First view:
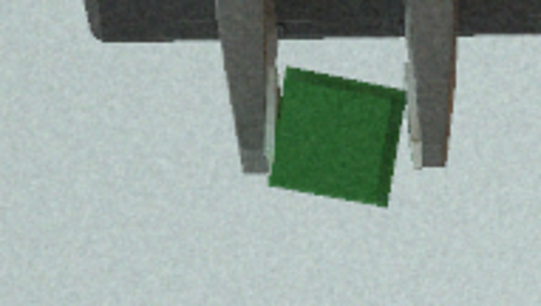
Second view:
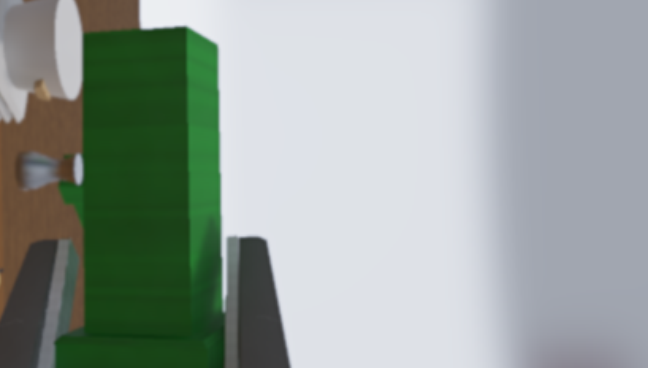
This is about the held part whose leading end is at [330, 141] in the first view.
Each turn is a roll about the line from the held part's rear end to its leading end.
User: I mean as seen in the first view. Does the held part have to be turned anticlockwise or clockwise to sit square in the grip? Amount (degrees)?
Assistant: 13.1 degrees anticlockwise
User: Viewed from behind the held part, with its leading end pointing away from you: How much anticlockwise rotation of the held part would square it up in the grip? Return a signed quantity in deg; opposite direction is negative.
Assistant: -13.1
